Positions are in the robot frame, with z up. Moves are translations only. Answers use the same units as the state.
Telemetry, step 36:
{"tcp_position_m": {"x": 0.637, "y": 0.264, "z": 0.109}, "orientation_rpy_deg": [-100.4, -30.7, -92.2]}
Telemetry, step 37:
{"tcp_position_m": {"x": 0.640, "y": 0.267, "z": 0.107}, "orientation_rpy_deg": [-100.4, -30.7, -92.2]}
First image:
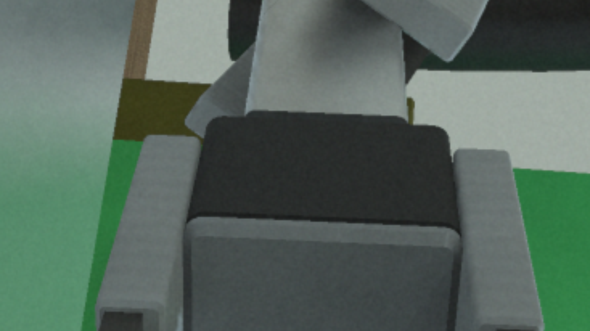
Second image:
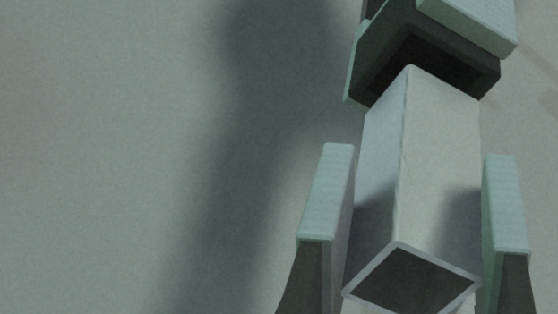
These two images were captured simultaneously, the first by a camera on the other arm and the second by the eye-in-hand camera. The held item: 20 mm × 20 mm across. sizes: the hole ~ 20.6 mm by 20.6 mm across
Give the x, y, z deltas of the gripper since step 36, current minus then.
{"x": 0.003, "y": 0.003, "z": -0.002}
